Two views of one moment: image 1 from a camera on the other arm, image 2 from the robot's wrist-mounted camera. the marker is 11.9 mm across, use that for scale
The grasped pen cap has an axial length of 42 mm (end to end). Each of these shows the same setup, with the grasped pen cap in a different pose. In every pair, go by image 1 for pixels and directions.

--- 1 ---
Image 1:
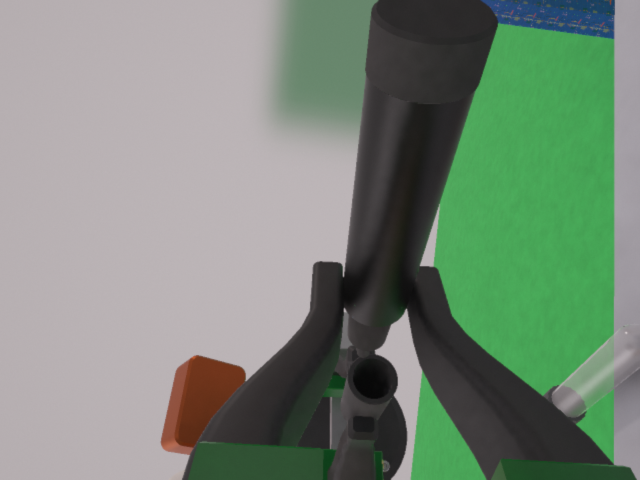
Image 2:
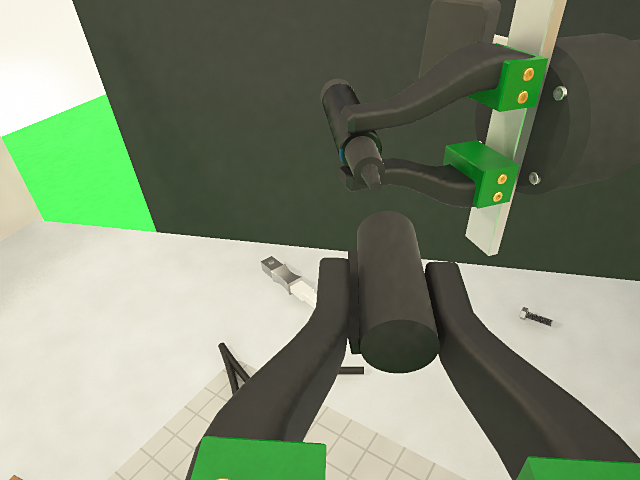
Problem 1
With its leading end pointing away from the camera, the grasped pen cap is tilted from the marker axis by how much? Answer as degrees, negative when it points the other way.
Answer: -8

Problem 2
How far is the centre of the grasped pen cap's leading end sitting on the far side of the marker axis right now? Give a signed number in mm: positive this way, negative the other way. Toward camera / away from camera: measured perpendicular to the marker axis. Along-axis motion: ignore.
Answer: 2.0

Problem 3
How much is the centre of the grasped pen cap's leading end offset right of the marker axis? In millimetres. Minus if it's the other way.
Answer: 4.8
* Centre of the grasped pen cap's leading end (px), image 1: (372, 378)
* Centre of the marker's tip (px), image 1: (362, 352)

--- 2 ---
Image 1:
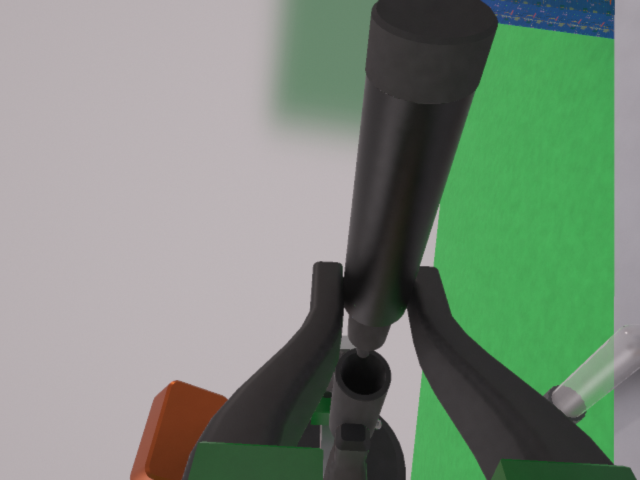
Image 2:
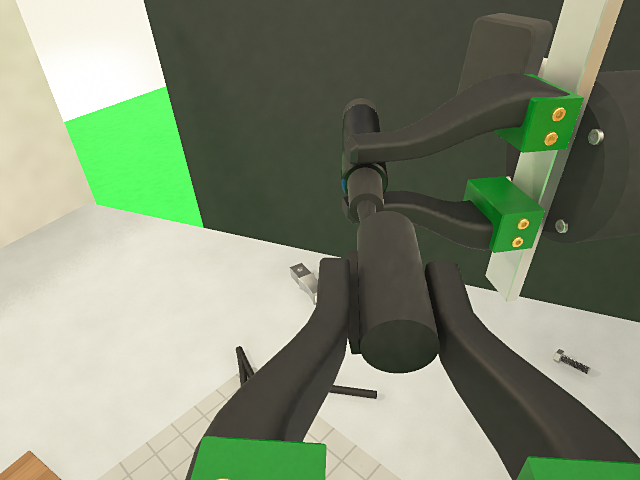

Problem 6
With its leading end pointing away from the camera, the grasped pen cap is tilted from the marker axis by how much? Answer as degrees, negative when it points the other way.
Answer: 0

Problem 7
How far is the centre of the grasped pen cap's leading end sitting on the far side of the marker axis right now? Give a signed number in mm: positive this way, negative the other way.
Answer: -4.8

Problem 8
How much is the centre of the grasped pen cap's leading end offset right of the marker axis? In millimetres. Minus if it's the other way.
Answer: 1.3
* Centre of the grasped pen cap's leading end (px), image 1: (363, 372)
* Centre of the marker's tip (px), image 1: (362, 352)

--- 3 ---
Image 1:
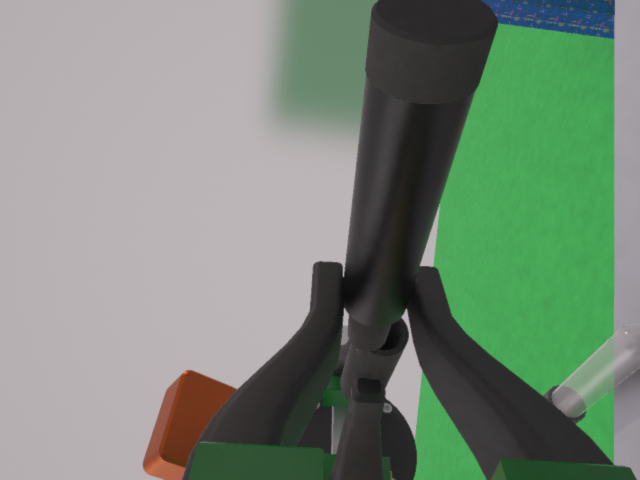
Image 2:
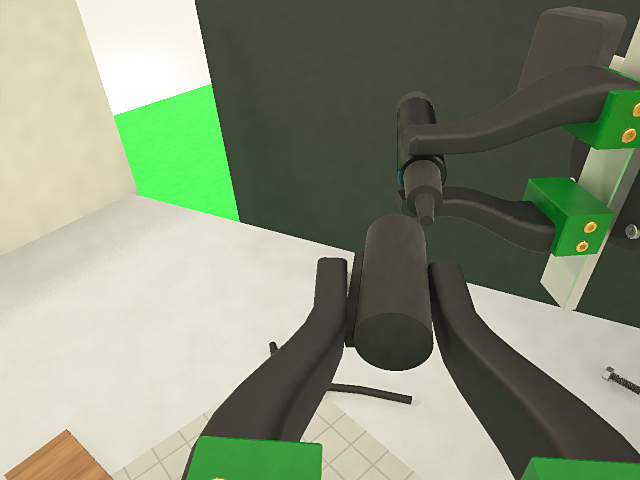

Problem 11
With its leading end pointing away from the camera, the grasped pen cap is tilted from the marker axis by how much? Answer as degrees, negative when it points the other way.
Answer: 0

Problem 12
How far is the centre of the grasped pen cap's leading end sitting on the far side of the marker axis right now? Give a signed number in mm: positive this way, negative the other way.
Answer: 9.2

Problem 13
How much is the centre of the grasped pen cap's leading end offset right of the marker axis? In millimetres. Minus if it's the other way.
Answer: 4.0
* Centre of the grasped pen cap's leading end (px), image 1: (382, 330)
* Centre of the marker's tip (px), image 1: (362, 352)

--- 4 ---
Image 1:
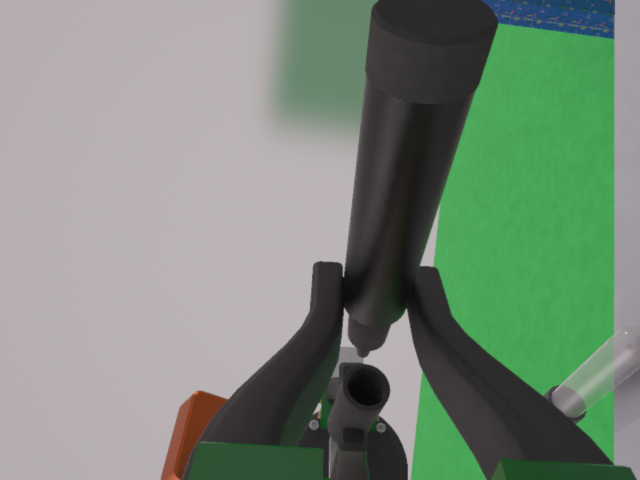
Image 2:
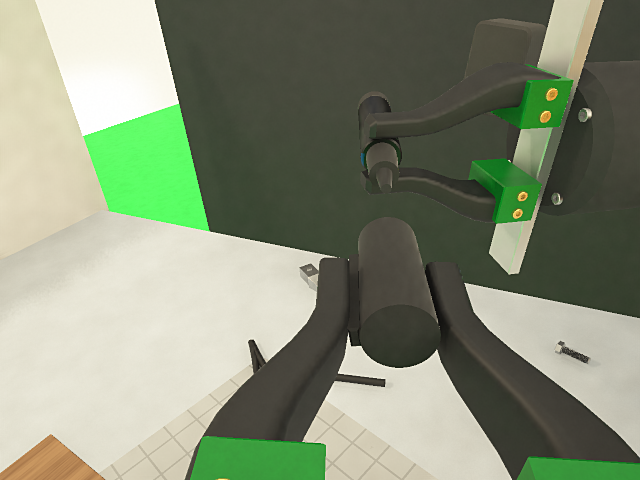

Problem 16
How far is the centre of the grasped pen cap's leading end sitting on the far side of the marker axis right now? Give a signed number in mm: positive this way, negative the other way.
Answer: 2.3

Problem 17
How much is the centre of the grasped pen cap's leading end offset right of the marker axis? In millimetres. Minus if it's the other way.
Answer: 3.5
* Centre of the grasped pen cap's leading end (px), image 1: (366, 386)
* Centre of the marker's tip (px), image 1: (362, 352)
